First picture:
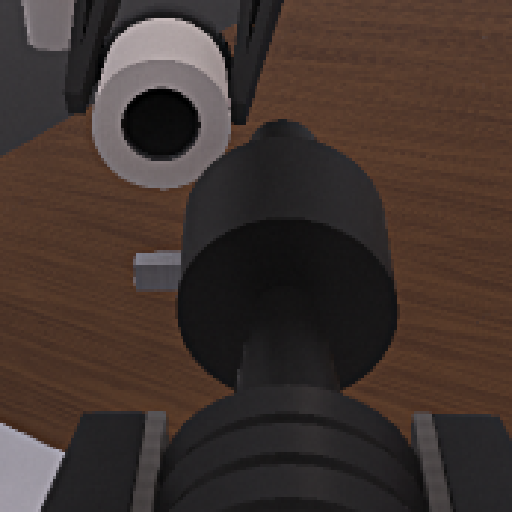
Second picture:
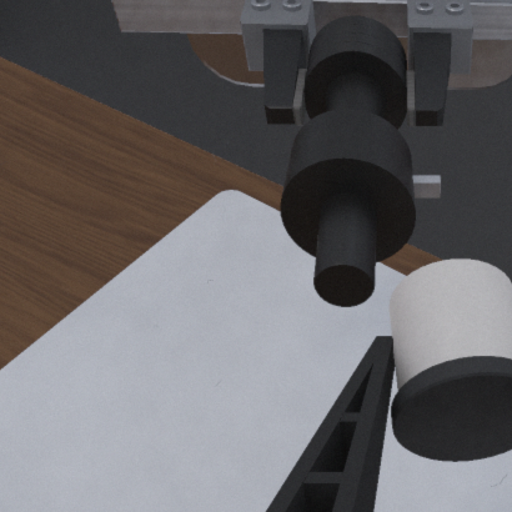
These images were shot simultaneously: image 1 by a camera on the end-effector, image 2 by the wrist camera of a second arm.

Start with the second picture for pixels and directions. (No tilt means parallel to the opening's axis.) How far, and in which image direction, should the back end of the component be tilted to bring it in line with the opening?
5° to the left
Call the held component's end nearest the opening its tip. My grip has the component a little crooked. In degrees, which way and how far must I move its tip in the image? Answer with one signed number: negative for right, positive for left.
-5°
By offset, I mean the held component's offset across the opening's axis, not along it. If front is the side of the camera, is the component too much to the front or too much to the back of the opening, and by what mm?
Too much to the back, 0.7 mm.
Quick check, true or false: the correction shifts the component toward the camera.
True
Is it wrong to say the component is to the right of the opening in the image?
Yes
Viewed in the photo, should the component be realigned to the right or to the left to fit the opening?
Right
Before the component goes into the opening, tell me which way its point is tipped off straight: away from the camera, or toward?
Toward
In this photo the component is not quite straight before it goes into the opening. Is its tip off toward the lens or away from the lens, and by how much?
Toward the lens, 4°
